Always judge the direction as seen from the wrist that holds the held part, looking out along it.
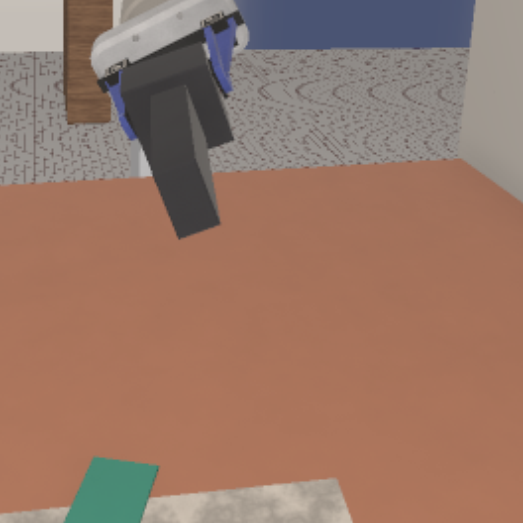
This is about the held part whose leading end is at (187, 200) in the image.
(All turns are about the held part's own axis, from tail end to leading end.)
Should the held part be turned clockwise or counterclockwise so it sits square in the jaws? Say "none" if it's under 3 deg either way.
clockwise
